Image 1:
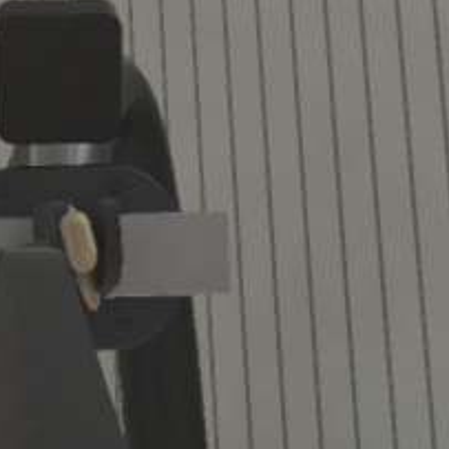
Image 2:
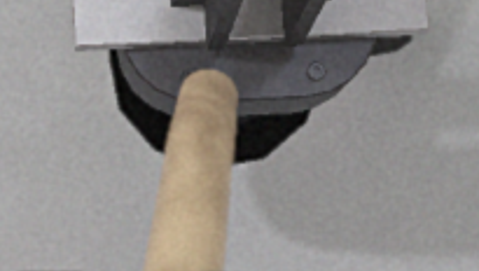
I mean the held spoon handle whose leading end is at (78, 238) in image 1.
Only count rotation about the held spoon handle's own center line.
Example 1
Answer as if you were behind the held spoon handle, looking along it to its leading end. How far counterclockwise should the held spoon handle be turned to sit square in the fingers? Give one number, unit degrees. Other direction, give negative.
12
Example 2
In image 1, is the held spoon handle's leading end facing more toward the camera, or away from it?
toward
